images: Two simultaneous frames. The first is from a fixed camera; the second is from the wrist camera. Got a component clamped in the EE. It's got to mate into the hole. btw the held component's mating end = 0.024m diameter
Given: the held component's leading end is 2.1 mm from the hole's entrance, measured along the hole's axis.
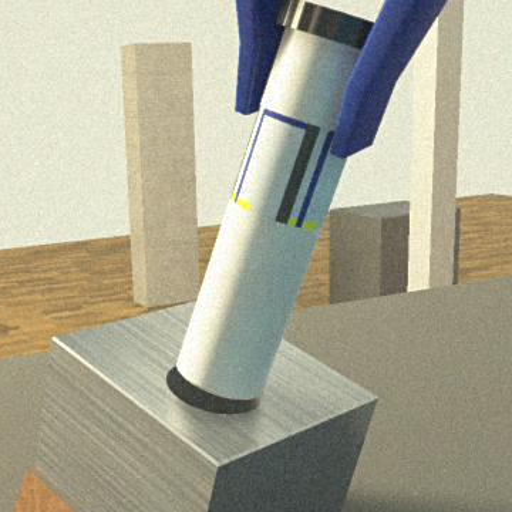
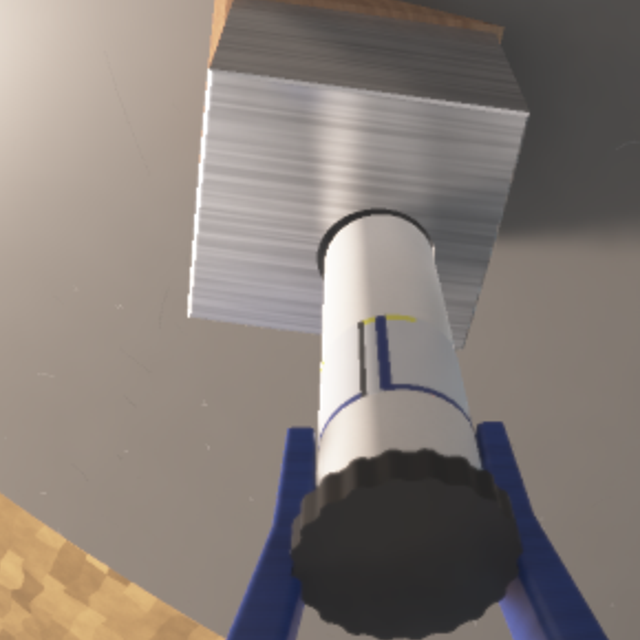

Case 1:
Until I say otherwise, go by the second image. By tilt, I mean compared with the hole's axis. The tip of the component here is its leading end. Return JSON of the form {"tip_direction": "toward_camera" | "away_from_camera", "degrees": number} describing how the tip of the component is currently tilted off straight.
{"tip_direction": "away_from_camera", "degrees": 11}
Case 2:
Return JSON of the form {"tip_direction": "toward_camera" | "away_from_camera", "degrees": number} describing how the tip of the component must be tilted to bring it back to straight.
{"tip_direction": "toward_camera", "degrees": 11}
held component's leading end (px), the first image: (219, 380)
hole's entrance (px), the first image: (214, 386)
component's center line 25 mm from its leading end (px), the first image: (248, 294)
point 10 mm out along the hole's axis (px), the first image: (222, 354)
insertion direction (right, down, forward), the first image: [-0.17, 0.87, 0.47]
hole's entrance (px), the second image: (376, 258)
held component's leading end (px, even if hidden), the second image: (379, 263)
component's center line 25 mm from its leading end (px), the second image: (384, 315)
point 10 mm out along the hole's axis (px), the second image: (377, 285)
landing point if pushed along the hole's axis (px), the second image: (379, 257)
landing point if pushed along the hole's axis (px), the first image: (217, 387)
